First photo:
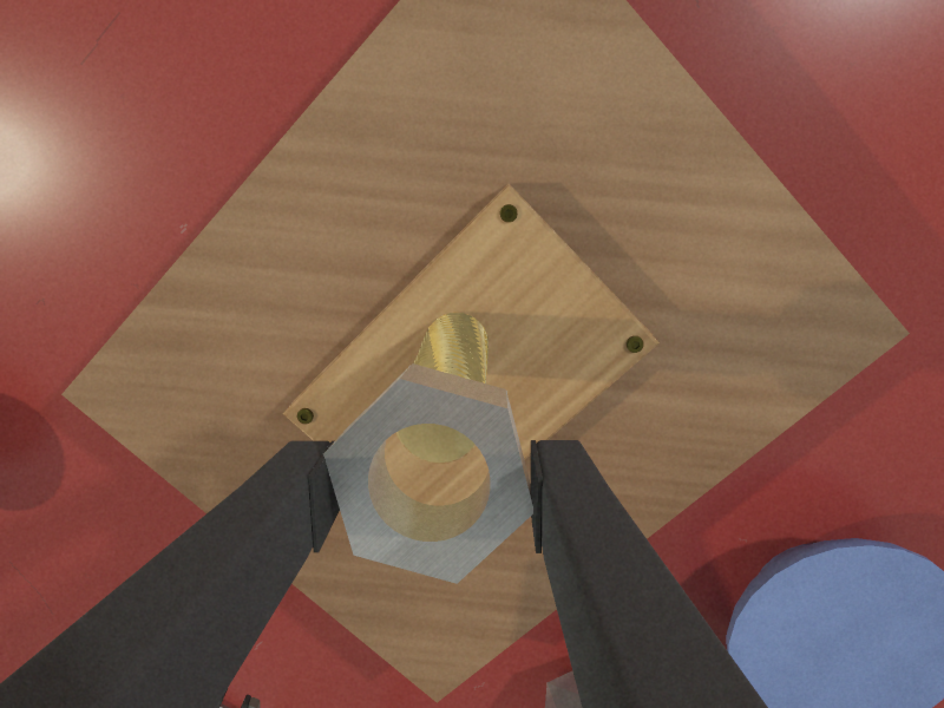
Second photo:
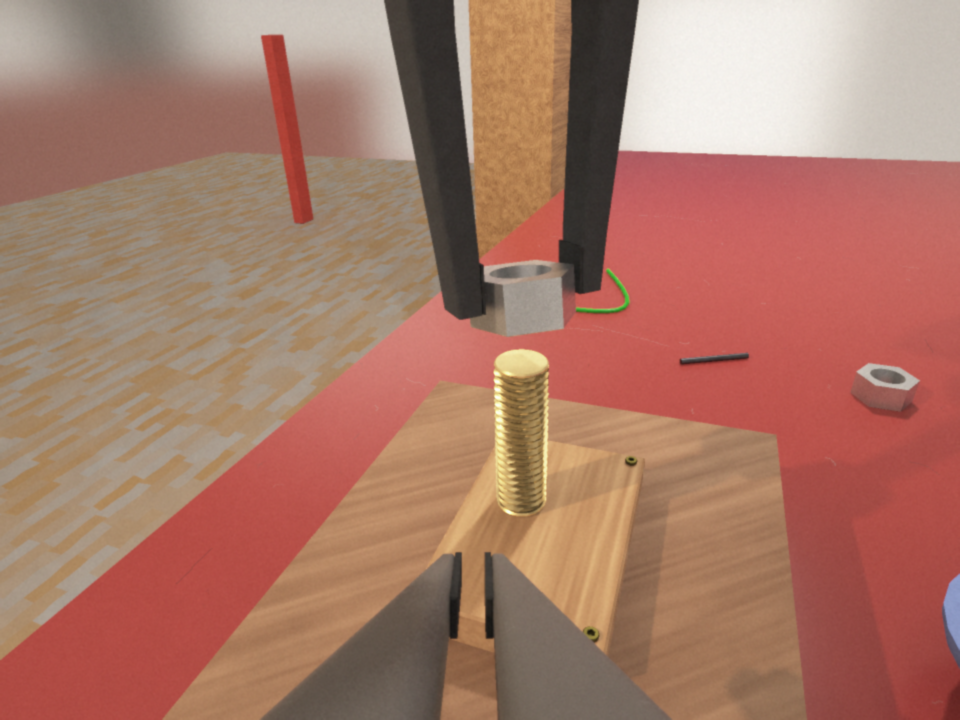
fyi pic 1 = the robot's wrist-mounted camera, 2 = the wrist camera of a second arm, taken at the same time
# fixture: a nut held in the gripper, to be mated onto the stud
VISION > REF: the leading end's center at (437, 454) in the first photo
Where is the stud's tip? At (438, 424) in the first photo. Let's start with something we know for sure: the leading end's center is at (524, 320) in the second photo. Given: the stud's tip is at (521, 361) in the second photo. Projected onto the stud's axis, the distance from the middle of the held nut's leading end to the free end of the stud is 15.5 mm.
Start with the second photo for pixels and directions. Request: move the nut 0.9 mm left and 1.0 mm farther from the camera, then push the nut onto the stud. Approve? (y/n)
No. That move goes the wrong way. Swing the nut's tail end 4 deg right and 8 deg closer to the camera, pivoting on its leading end. Shift the nut 0.9 mm left and 1.0 mm closer to the camera. Then guide it straight on.
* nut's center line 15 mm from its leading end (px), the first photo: (430, 479)
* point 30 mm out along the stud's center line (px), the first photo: (423, 493)
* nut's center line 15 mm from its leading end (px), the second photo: (520, 277)
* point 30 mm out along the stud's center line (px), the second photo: (521, 281)
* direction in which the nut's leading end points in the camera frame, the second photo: [0.09, 0.94, 0.34]
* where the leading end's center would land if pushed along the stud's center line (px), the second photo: (523, 360)
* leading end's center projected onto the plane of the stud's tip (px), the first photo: (444, 422)
